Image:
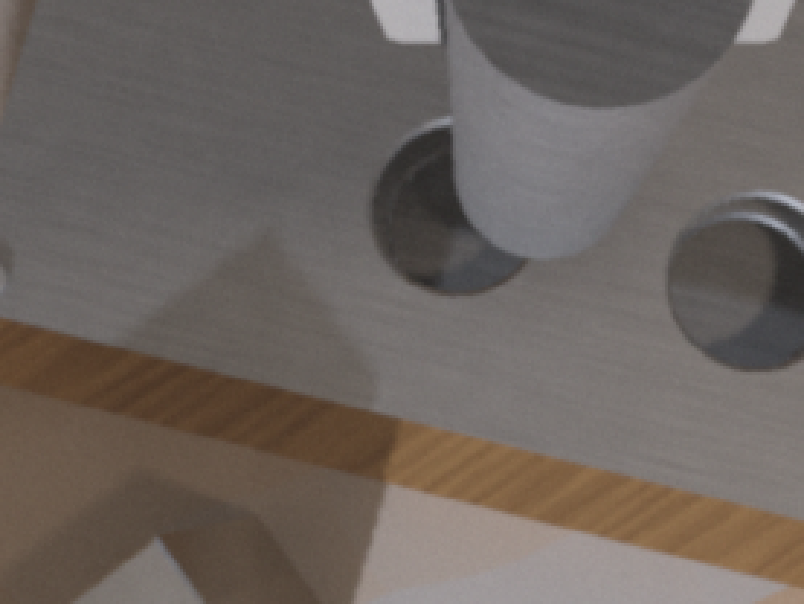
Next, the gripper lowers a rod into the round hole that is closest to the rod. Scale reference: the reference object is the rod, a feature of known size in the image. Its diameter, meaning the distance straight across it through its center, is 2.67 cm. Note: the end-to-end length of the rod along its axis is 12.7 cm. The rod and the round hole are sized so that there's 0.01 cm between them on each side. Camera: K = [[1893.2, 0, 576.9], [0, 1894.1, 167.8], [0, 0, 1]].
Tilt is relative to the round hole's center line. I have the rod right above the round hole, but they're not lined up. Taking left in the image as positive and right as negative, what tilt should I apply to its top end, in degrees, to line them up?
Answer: 3.2°
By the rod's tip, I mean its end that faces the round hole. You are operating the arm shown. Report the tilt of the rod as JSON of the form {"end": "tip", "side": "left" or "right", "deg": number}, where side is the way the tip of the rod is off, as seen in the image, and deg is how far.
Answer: {"end": "tip", "side": "left", "deg": 3.2}
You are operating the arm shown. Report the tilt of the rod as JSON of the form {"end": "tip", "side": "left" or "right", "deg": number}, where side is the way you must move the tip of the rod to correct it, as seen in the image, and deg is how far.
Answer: {"end": "tip", "side": "right", "deg": 3.2}
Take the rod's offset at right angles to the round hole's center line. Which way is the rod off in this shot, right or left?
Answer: It's off to the right.
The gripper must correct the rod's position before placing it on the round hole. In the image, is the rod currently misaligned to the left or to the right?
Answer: To the right
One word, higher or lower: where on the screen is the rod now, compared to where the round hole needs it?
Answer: higher
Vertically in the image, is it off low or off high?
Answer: High
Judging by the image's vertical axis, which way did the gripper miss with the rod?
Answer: Up
